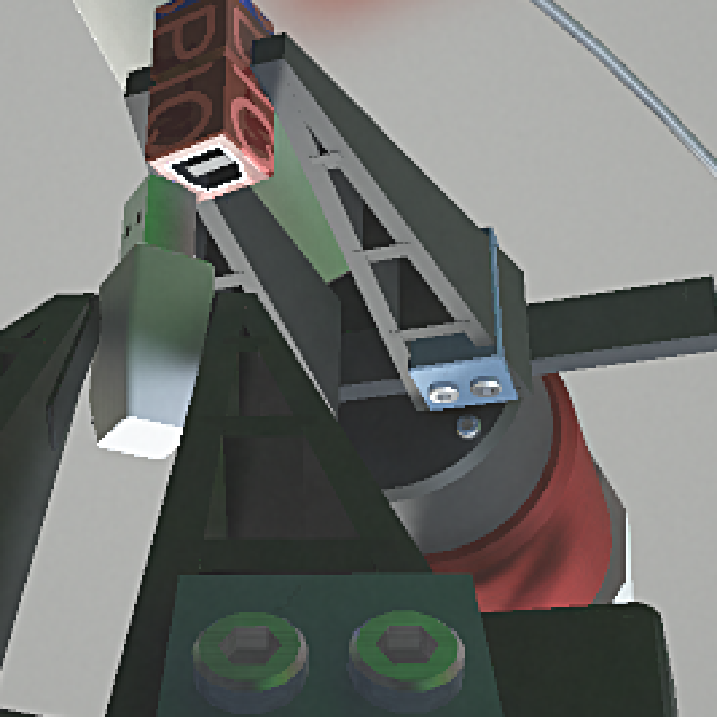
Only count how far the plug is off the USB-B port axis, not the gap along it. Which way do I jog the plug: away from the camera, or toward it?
away

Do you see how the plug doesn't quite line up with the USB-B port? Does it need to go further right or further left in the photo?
It needs to go further right.

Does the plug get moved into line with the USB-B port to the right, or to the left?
right

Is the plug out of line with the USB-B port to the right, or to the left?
left

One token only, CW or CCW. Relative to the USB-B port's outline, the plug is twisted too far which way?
CCW

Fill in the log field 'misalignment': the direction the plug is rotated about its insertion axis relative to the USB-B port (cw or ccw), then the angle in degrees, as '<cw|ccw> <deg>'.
ccw 29

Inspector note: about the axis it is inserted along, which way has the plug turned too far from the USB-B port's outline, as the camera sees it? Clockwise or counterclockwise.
counterclockwise

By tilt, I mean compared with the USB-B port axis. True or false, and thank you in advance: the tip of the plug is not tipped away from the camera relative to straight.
False

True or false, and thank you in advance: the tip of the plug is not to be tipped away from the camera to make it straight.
True
